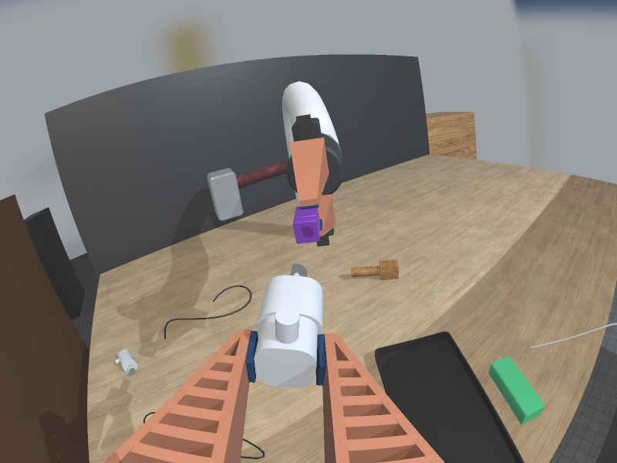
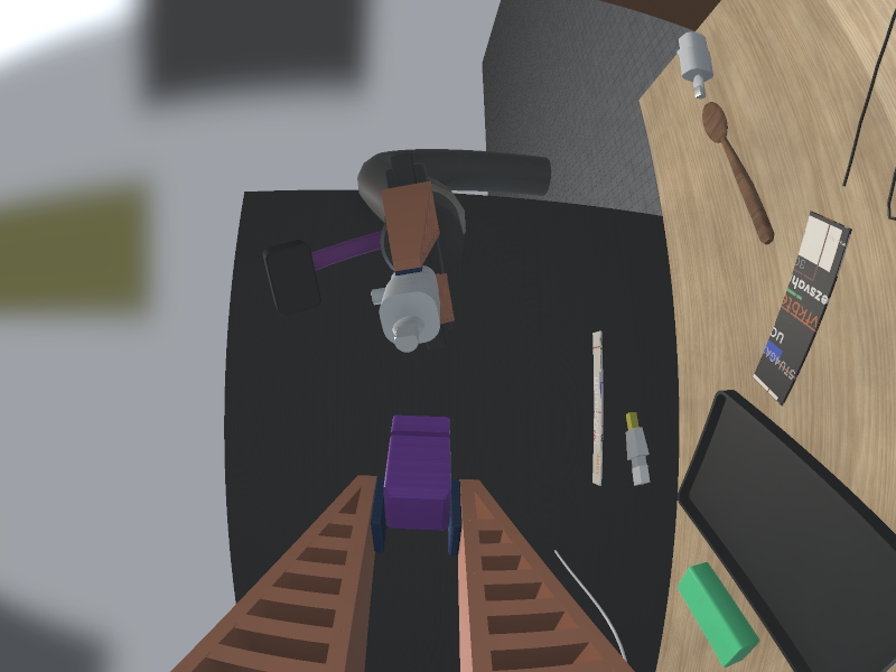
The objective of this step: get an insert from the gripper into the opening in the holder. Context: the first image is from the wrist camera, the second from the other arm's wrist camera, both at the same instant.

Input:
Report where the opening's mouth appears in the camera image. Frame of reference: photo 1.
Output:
[306, 232]
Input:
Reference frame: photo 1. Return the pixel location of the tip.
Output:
[297, 271]
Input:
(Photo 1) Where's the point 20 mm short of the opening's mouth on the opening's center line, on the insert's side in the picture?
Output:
[304, 248]
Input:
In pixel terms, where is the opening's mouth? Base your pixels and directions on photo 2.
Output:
[421, 436]
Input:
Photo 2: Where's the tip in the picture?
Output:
[406, 342]
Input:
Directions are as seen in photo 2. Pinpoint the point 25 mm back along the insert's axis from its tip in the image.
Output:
[410, 314]
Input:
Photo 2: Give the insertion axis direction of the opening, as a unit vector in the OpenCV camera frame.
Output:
[0.01, 0.47, -0.88]
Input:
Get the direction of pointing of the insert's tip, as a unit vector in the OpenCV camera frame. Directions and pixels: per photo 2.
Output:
[0.01, 0.47, -0.88]
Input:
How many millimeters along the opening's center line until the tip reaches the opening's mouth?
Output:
54.2 mm
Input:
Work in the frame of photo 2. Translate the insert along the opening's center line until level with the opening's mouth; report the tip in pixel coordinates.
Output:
[393, 434]
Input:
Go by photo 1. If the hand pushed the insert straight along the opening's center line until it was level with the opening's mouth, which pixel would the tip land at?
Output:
[303, 222]
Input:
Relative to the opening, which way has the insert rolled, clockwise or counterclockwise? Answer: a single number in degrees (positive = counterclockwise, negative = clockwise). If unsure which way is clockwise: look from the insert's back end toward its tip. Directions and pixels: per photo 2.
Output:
-11.9
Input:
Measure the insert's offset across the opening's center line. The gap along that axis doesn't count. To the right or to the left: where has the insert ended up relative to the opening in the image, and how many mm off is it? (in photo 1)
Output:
To the left, 2.4 mm
